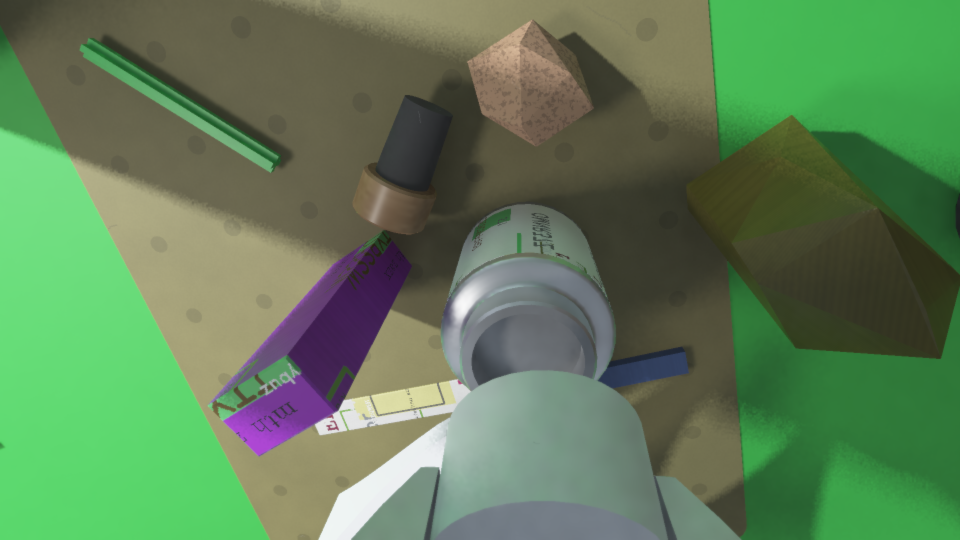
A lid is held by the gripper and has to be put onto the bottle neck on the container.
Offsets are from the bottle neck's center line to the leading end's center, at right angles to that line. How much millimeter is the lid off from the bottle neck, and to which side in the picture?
3.2 mm to the right
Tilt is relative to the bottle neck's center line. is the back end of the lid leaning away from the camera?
yes
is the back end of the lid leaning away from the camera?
yes
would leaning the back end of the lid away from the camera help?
no
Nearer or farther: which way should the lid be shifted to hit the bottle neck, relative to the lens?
Nearer
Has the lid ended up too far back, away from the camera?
Yes
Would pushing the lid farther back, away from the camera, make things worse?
Yes
